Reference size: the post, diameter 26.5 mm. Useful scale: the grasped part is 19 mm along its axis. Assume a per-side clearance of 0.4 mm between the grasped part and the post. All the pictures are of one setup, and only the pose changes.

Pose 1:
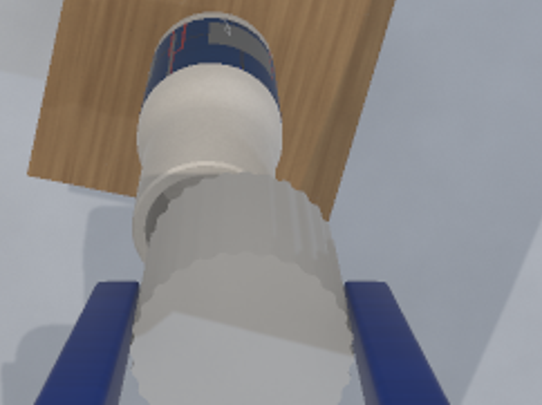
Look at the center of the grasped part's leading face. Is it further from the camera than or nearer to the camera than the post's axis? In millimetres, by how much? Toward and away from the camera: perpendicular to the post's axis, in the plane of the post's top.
further, 0.4 mm
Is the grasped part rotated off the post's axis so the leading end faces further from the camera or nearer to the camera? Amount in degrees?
further, 3°

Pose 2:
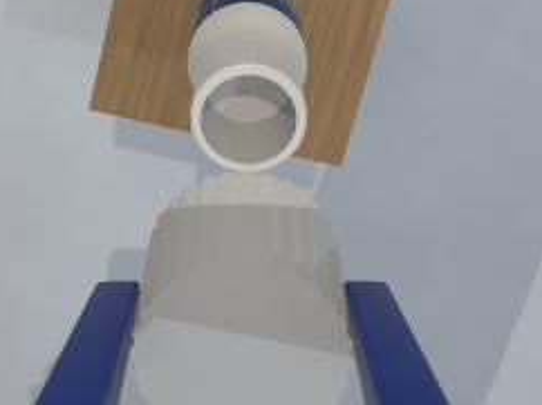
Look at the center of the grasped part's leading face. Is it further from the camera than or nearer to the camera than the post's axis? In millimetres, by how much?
further, 1.8 mm
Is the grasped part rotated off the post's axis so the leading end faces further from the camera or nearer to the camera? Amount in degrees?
nearer, 3°

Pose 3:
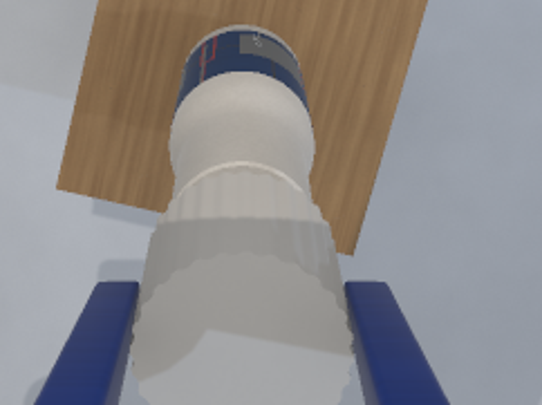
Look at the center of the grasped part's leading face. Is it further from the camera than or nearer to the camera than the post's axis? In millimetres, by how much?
0.0 mm
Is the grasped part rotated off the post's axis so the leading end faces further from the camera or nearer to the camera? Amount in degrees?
0°

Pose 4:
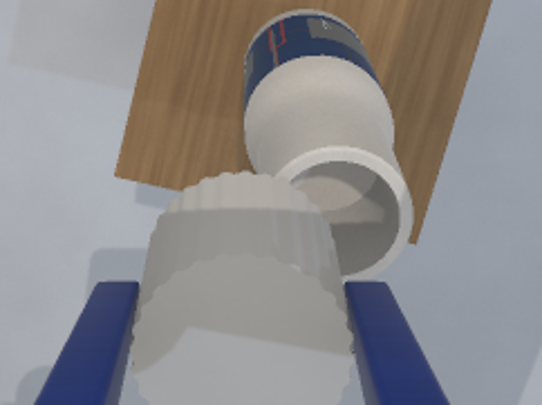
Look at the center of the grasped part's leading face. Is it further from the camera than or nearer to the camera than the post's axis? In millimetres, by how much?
further, 3.0 mm
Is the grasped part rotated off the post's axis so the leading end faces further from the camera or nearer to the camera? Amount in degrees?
0°

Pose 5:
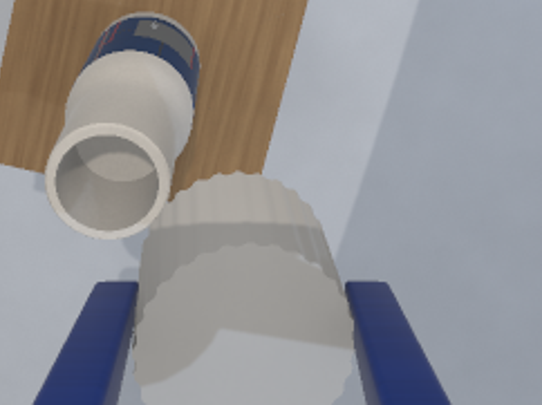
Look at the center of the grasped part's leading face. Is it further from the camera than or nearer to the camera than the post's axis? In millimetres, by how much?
nearer, 8.2 mm
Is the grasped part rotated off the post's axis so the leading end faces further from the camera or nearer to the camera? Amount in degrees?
further, 4°

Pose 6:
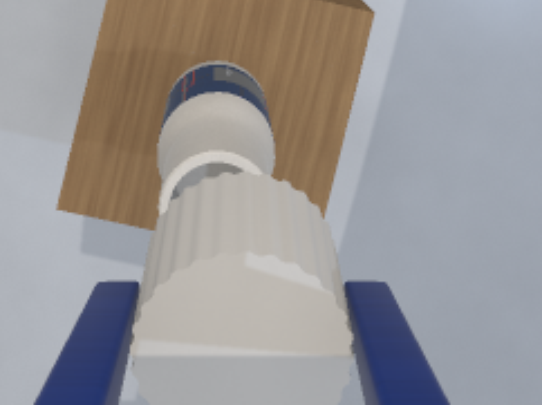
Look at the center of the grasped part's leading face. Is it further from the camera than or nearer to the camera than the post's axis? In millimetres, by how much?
nearer, 13.0 mm
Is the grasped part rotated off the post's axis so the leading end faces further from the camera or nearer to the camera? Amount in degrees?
nearer, 6°

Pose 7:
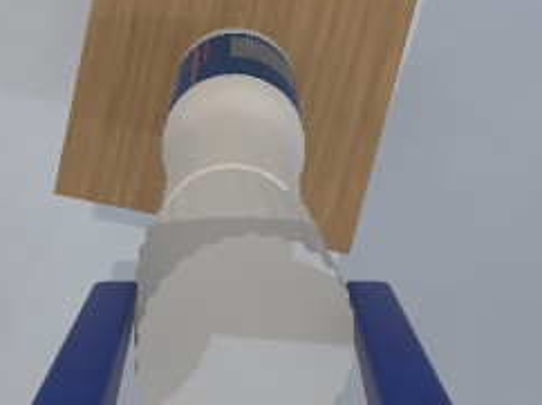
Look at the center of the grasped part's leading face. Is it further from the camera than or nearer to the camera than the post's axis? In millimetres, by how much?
nearer, 0.3 mm
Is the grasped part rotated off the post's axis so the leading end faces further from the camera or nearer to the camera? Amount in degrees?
further, 8°

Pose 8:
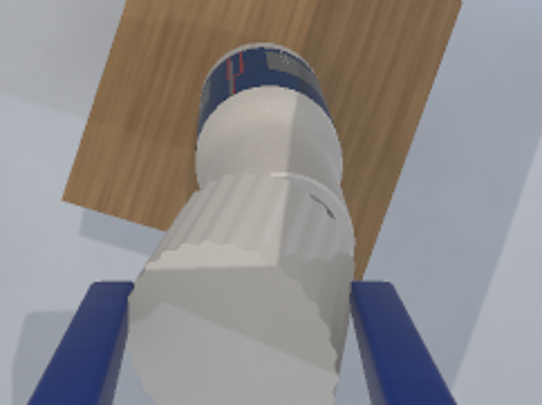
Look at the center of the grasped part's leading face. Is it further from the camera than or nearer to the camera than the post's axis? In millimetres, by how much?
nearer, 0.8 mm
